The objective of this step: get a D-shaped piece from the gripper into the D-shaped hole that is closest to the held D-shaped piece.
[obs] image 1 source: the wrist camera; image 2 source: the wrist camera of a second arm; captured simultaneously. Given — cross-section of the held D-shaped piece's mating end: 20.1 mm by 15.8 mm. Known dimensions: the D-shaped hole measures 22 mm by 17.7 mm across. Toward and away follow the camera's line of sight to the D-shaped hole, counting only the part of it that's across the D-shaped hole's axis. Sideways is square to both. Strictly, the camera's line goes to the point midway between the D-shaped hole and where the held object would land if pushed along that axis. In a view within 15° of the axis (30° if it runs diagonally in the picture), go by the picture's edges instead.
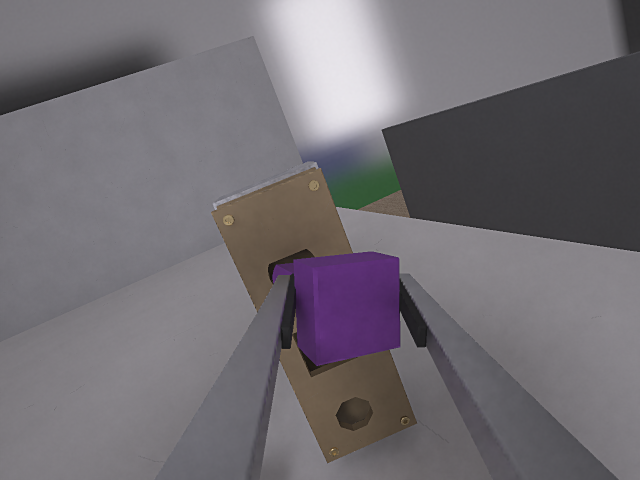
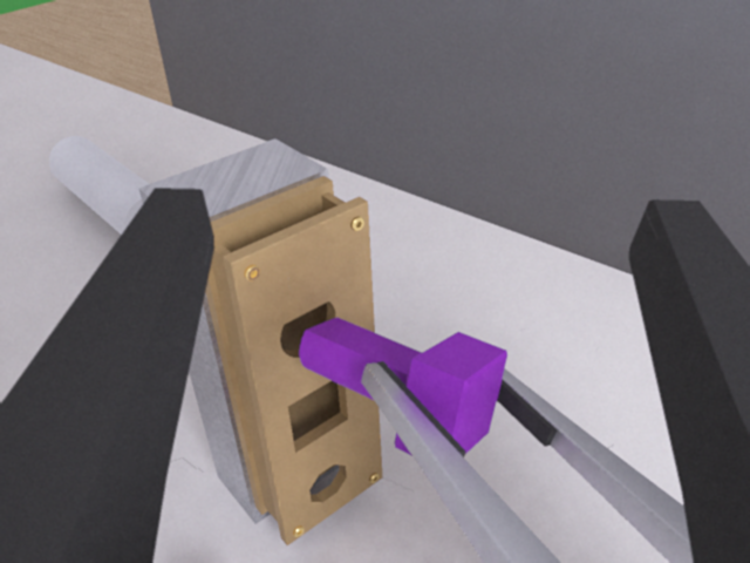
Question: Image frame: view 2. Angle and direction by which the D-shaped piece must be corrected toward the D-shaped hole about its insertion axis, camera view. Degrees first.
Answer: 20° counterclockwise

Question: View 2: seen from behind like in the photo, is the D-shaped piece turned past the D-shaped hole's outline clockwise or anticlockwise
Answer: clockwise
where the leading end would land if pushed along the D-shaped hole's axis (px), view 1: [294, 272]
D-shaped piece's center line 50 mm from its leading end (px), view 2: [456, 399]
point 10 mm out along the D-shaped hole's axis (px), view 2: [327, 343]
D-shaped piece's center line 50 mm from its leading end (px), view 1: [349, 304]
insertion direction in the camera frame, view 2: [-0.64, -0.43, 0.64]

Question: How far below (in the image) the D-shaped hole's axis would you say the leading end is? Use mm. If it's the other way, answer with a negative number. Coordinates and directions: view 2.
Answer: 0.6

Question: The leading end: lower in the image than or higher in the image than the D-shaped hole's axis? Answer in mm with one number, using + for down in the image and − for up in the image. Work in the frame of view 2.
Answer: 0.6
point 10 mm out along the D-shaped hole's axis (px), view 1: [295, 276]
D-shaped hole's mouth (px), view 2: [308, 328]
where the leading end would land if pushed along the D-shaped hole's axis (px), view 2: [309, 331]
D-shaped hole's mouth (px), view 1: [293, 269]

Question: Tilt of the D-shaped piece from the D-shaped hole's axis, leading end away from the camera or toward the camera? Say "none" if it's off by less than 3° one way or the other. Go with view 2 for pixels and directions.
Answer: toward

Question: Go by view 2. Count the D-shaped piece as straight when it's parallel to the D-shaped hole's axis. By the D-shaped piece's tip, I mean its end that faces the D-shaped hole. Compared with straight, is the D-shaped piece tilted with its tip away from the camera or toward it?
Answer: It's tilted with its tip toward the camera.
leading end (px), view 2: [318, 339]
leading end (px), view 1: [295, 275]
